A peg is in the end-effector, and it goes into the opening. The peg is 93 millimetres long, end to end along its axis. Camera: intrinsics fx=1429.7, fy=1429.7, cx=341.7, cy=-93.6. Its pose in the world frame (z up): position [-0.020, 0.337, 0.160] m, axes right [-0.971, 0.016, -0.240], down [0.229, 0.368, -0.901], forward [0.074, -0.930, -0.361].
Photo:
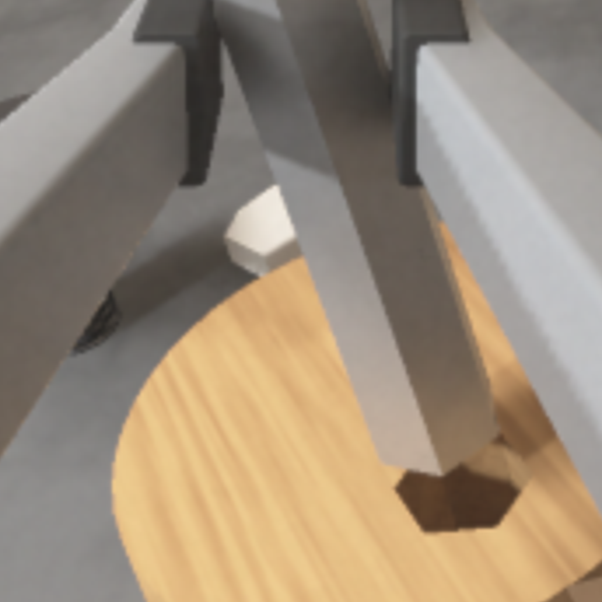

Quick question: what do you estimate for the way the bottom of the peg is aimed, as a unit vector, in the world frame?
[-0.05, -0.02, -1.00]
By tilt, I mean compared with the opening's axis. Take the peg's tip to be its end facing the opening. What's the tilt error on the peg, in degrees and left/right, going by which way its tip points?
2.8° right
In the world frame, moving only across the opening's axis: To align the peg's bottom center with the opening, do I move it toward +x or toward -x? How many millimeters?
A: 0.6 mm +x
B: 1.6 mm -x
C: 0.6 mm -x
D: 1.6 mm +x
B
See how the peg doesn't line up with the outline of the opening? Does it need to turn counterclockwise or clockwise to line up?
counterclockwise
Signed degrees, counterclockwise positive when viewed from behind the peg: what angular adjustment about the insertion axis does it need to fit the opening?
+22.7
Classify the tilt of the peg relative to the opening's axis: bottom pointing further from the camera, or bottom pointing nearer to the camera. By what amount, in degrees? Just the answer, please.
further, 0.7 deg
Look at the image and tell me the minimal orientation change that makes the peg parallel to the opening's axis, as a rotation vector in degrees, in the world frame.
[1, -3, 0]
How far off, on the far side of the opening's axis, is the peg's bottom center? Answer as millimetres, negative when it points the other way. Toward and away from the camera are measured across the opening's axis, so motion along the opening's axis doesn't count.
3.8
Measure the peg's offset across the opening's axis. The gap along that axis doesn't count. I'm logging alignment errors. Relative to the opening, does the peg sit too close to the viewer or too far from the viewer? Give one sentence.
It sits too far from the viewer.
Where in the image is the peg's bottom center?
(436, 423)
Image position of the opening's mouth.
(463, 481)
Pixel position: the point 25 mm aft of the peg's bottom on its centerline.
(380, 261)
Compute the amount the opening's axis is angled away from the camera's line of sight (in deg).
46.5 deg
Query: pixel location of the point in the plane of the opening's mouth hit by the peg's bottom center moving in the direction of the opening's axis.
(447, 462)
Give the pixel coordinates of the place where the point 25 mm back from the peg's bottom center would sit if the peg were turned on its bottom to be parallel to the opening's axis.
(390, 257)
